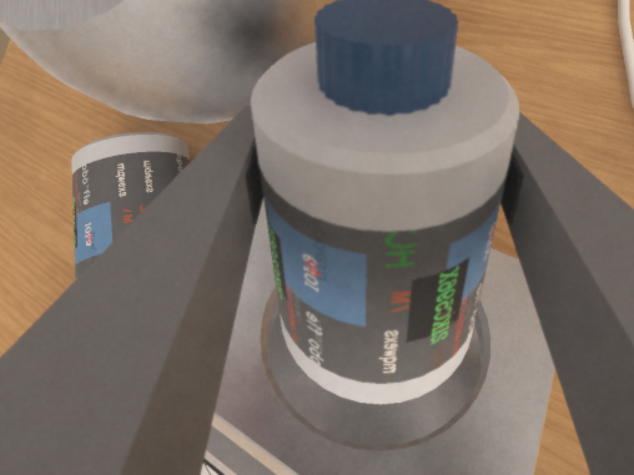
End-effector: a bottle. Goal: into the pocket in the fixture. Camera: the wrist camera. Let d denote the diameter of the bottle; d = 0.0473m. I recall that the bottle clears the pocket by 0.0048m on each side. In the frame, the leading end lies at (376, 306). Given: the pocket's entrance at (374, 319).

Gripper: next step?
It's lined up and straight, so push it straight in.
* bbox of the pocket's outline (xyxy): [266, 238, 484, 441]
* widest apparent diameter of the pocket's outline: 219 px
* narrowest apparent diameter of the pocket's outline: 203 px
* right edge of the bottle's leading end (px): (462, 312)
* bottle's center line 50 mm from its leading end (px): (381, 146)
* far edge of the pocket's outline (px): (377, 237)
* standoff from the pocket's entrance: 8.8 mm
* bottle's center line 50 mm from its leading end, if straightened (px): (381, 146)
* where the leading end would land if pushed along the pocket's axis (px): (375, 328)
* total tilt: 0°
